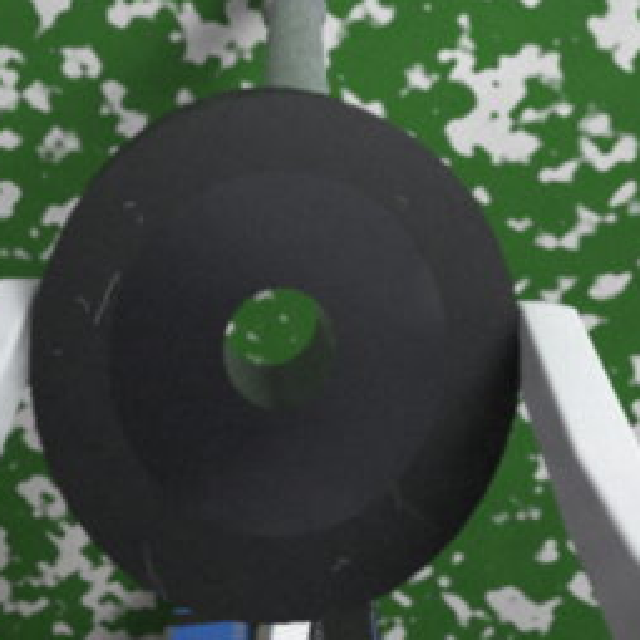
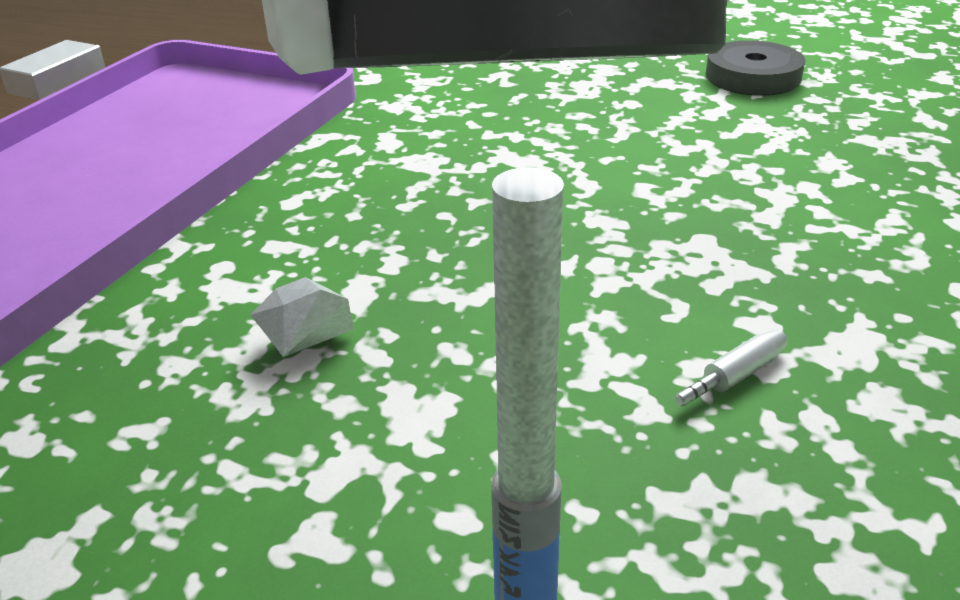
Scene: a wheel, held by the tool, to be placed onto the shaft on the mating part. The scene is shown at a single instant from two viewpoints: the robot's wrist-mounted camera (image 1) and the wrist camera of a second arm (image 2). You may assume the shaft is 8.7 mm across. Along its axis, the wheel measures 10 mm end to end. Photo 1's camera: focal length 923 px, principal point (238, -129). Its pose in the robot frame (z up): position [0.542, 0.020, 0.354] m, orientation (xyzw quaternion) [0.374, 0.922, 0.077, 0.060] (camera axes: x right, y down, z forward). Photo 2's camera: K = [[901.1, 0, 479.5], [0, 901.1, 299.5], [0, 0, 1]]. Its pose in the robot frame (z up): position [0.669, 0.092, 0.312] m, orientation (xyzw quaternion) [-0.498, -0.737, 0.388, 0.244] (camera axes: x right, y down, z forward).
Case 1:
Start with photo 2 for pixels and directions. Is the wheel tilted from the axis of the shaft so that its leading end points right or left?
Right
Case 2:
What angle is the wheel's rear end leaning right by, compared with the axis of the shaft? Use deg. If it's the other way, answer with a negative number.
-1.6
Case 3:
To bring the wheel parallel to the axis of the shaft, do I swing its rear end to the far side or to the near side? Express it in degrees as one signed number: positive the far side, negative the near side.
-21.2
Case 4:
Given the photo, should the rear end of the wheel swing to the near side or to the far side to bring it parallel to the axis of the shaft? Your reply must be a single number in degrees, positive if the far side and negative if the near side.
-21.2
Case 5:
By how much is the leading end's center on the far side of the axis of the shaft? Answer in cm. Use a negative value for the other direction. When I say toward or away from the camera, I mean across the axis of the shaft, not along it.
-0.53
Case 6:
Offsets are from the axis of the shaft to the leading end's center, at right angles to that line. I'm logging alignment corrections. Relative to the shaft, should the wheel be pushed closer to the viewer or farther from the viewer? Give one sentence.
It should be pushed farther from the viewer.
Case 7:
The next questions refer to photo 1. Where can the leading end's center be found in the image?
(267, 311)
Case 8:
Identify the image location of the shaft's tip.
(296, 172)
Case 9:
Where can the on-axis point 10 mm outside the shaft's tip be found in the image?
(297, 222)
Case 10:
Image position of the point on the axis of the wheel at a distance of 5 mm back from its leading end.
(273, 329)
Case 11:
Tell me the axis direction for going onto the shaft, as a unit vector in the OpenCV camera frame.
[0.05, -0.19, 0.98]
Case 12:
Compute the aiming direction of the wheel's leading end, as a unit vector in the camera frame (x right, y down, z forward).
[-0.08, 0.16, 0.98]
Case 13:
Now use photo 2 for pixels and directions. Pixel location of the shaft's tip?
(527, 184)
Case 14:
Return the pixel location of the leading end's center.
(522, 61)
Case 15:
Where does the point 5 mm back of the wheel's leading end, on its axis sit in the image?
(521, 11)
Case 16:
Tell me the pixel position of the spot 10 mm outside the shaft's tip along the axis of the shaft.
(528, 107)
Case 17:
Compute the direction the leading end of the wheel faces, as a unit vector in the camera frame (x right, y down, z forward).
[0.04, 0.97, 0.25]
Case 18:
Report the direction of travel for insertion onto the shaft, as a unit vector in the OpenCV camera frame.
[0.03, 0.81, 0.58]
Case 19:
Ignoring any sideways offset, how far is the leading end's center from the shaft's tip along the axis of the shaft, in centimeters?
1.76 cm
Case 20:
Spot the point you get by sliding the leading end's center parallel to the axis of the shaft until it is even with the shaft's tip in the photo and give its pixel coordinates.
(522, 206)
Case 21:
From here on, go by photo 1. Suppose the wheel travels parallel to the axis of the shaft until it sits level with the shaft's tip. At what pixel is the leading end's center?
(271, 209)
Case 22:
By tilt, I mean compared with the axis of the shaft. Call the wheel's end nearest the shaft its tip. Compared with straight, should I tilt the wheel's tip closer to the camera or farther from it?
Closer to the camera.
